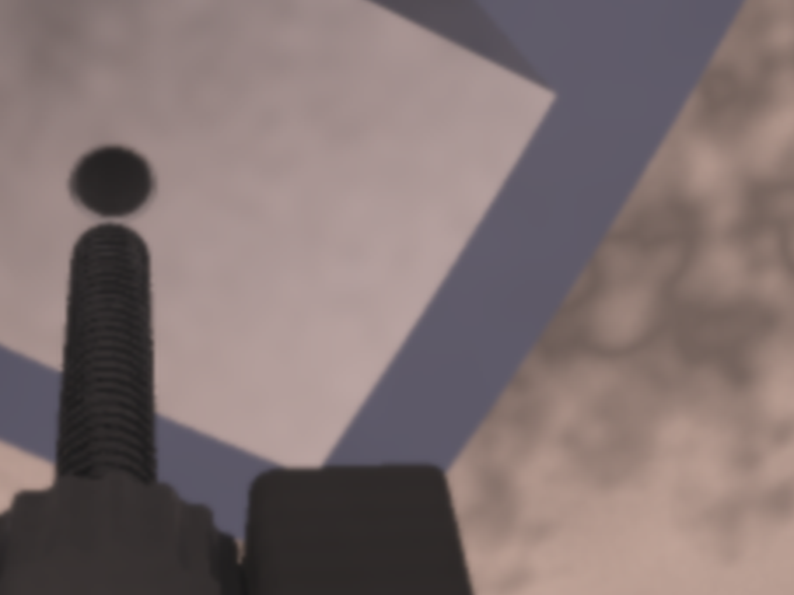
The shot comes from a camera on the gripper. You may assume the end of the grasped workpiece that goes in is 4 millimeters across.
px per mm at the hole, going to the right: 16.4
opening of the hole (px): (113, 184)
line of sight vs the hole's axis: 23°
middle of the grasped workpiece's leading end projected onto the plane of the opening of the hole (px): (112, 137)
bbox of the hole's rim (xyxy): [74, 148, 151, 219]
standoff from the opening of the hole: 17 mm
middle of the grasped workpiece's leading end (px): (110, 256)
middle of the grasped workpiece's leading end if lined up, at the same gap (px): (112, 310)

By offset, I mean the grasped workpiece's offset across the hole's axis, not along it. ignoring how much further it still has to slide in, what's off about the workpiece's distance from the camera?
it's too close

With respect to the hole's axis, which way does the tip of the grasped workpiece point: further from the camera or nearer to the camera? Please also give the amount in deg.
0°
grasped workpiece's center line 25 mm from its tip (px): (104, 551)
